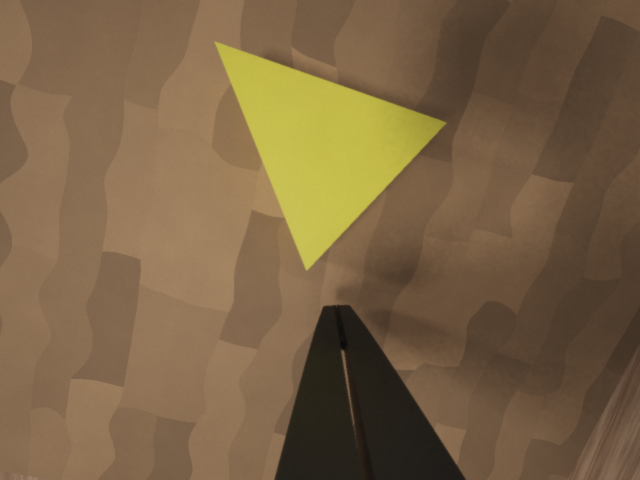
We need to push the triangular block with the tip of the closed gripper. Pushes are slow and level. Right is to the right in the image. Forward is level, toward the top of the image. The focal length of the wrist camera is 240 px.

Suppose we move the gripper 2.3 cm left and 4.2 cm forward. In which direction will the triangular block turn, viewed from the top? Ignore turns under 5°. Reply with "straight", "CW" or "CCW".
CW
